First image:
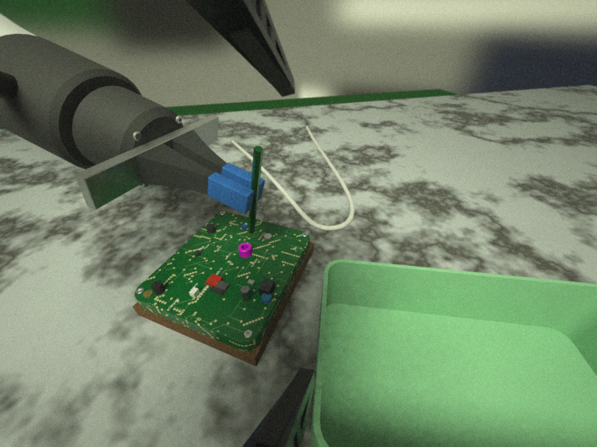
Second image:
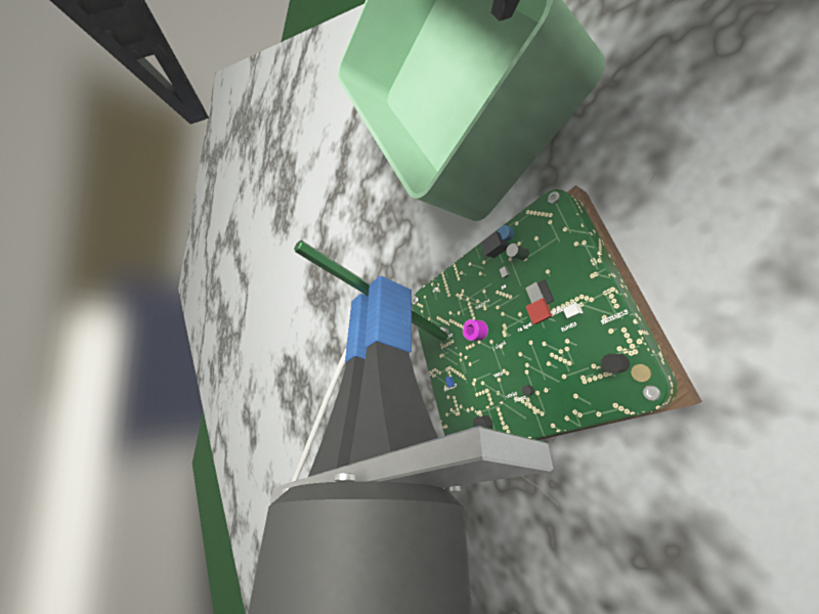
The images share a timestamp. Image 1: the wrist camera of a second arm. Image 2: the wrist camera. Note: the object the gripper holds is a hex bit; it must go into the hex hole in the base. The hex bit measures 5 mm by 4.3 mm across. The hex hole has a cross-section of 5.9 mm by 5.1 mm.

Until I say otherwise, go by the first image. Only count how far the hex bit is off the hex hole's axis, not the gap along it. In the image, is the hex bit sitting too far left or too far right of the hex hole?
Right
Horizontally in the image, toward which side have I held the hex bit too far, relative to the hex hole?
The right.
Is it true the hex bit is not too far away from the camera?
No
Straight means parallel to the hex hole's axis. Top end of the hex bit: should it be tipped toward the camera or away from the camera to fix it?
away
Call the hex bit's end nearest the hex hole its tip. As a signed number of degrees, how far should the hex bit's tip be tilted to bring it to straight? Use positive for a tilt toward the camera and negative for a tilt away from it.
+19°
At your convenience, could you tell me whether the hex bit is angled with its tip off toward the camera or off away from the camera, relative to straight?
Away
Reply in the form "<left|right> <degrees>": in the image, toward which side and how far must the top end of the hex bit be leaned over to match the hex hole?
left 7
